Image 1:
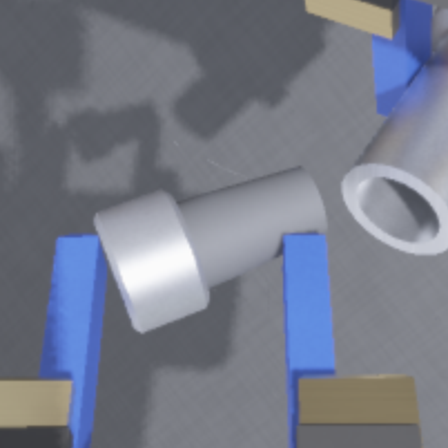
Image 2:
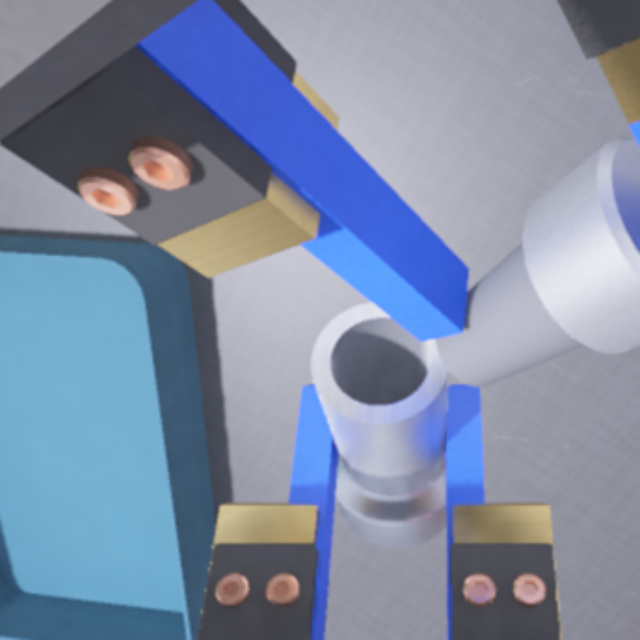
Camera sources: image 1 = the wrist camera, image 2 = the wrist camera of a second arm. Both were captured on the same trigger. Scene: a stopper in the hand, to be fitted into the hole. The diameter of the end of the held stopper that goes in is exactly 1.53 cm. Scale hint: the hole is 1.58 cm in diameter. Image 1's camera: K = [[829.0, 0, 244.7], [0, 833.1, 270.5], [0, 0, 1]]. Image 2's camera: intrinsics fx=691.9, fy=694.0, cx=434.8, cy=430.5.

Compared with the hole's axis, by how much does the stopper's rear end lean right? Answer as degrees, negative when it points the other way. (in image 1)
-33
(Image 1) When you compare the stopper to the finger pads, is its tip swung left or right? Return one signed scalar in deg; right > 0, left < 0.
68
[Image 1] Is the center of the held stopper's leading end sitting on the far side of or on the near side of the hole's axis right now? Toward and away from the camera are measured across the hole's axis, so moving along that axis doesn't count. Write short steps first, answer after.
Image 1: tip at (311, 200), hole at (397, 211)
Image 2: tip at (470, 346), hole at (380, 360)
Let g be the gap along the axis, d the offset away from image 1's camera, and s the offset to the right in image 1
s ≈ -13.2 mm
In image 1 it looks 6.5 mm out along the axis: 0.83 g + 0.56 d + 0.03 s = 6.5
In image 2 it looks 13.6 mm across the axis (right is positive): 0.5 d - 0.87 s = 13.6
Solving: g = 5.5 mm, d = 4.2 mm
Final answer: far side
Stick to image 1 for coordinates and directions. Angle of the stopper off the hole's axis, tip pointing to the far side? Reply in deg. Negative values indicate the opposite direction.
-12
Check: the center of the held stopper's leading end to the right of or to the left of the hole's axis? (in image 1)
left
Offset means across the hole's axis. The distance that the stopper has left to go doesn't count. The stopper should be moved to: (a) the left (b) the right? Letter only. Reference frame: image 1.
b
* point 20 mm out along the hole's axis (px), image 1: (340, 297)
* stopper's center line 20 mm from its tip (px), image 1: (205, 240)
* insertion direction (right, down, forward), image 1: [0.54, -0.73, 0.42]
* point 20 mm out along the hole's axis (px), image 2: (368, 286)
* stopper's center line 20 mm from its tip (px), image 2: (565, 286)
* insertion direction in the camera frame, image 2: [0.00, 0.39, 0.92]
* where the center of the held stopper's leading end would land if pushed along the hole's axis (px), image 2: (468, 363)
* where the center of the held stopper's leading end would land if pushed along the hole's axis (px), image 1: (326, 179)
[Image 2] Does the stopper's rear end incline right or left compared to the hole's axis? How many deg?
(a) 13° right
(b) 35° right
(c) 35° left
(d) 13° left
b
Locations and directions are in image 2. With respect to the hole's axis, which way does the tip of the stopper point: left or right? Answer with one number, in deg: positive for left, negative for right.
35
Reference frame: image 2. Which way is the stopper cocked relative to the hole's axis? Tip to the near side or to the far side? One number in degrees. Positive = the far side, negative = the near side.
4
